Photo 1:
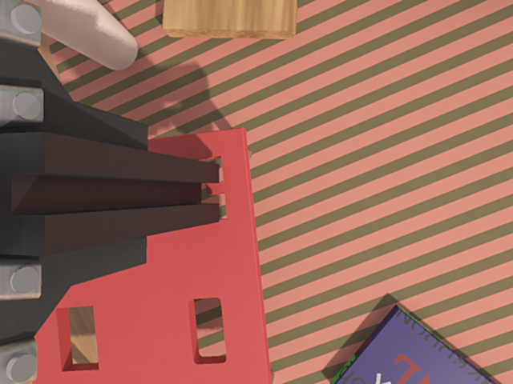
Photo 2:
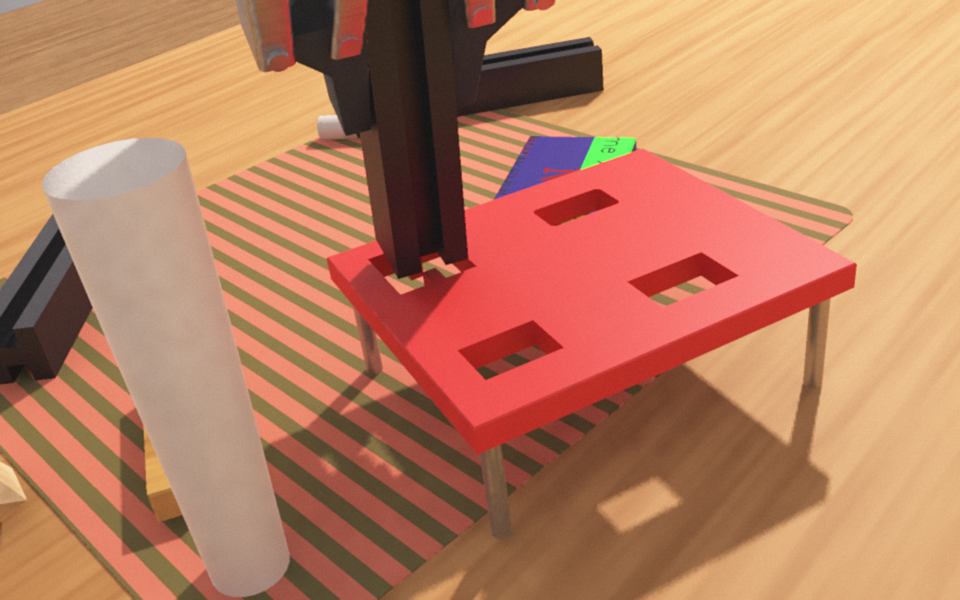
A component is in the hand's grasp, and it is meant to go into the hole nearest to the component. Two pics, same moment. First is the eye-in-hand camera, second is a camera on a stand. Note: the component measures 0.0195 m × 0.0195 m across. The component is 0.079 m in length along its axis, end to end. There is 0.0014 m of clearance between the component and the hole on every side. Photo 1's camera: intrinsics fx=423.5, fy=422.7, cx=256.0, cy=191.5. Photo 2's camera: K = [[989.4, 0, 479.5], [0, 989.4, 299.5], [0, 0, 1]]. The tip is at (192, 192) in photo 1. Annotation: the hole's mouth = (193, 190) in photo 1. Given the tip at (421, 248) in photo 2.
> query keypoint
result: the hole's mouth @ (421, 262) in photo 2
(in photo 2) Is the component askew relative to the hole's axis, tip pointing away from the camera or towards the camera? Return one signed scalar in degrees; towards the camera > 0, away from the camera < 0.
-7
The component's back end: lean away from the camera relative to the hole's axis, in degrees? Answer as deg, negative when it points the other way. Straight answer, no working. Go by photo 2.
-7
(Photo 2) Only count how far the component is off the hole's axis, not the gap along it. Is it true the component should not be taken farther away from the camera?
Yes
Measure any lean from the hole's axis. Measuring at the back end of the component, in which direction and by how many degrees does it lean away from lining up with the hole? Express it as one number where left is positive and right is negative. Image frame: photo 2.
-2°
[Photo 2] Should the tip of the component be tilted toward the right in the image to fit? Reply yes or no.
yes
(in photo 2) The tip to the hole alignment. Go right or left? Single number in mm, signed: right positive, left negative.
-1
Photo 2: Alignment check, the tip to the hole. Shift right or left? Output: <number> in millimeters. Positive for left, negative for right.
1
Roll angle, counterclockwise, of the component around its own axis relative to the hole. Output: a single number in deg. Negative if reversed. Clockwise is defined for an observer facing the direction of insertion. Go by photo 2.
-6
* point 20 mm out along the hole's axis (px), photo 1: (174, 189)
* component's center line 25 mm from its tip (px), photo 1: (156, 193)
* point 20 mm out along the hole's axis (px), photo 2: (410, 196)
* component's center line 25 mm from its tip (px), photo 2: (412, 169)
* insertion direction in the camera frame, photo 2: [0.11, 0.83, 0.54]
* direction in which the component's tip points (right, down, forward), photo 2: [0.06, 0.77, 0.63]
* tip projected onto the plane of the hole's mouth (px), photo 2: (423, 260)
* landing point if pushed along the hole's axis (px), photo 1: (195, 193)
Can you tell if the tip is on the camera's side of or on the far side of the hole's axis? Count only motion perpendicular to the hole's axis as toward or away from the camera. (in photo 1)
camera's side
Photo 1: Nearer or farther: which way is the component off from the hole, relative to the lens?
Nearer
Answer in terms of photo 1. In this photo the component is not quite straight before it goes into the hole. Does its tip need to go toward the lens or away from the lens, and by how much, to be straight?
Away from the lens, 7°
